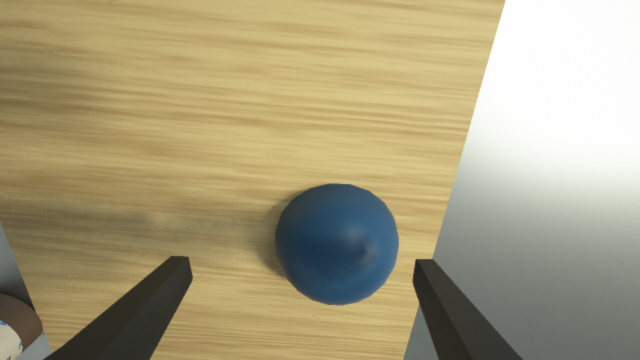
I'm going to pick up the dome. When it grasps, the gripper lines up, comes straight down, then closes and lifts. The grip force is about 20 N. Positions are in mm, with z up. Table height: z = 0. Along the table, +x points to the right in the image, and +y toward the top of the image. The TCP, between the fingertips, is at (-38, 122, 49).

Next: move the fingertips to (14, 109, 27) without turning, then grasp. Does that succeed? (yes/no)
no

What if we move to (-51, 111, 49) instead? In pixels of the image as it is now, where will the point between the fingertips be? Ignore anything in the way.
(272, 289)

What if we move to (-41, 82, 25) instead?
(301, 297)
